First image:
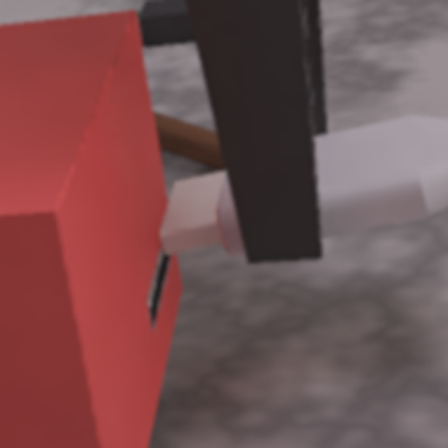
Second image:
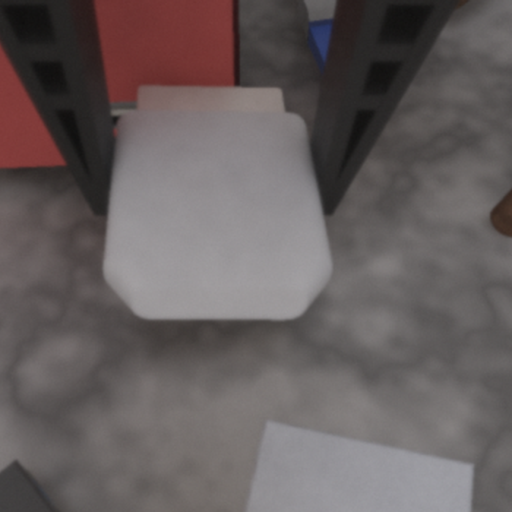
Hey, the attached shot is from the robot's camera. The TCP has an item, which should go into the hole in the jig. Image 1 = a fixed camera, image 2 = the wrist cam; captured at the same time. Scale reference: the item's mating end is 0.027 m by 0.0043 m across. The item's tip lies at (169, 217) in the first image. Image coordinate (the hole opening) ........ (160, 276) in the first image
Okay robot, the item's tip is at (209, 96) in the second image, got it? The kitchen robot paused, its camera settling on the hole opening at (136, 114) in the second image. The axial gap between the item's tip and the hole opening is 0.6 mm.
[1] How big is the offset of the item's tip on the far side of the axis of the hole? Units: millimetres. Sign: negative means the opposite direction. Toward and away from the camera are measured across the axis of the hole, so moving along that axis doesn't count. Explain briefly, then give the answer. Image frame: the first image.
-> The first image: tip at (169, 217), hole at (160, 276)
The second image: tip at (209, 96), hole at (136, 114)
Let g be the gap along the axis, d the offset away from the first image's camera, and s the offset downward in the first image
s ≈ -10.4 mm
In the first image it looks 2.6 mm out along the axis: 0.98 g + 0.18 d = 2.6
In the second image it looks 13.5 mm across the axis (right is positive): 0.96 d - 0.26 s = 13.5
Solving: g = 0.6 mm, d = 11.2 mm
So: 11.2
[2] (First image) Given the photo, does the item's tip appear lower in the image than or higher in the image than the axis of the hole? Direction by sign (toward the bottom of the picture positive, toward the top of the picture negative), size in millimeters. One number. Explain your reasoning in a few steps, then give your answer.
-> Tip at (169, 217), hole at (160, 276)
Gap along the axis ≈ 0.6 mm
Pushed straight in, it lands at (166, 217)
Its miss has a component of 58.1 px toward the top of the picture
Scale that way ≈ 5.61 px/mm
Offset = 58.1 / 5.61 = 10.4 mm
So: -10.4
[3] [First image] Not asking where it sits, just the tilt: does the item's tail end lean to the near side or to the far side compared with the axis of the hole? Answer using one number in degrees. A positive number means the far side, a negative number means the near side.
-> -2
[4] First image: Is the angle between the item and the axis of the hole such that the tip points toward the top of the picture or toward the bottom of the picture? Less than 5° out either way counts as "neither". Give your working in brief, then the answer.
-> Tip at (169, 217)
30 mm back along its center line: (334, 182)
If it were straight, that would be at (338, 205)
The difference has a component of 23.1 px toward the top of the picture
At about 5.68 px/mm, that's 23.1 / 5.68 = 4.1 mm
Its tail end leans asin(4.1 / 30) = 8° that way, so its tip points toward the bottom of the picture
So: down
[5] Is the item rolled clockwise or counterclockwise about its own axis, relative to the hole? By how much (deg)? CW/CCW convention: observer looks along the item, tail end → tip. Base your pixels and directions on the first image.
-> 5° clockwise
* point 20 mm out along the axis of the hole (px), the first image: (275, 269)
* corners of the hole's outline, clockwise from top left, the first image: (167, 228), (171, 251), (152, 328), (148, 303)
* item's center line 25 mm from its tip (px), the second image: (214, 183)
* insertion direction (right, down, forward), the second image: [0.00, -0.89, 0.46]
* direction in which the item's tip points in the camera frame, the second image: [-0.02, -0.82, 0.58]
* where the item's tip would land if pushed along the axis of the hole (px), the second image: (209, 94)
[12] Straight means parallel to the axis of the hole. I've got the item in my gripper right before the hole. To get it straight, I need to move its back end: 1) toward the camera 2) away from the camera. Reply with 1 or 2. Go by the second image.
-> 2
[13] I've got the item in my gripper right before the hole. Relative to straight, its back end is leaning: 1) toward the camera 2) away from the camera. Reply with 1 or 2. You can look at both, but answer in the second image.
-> 1
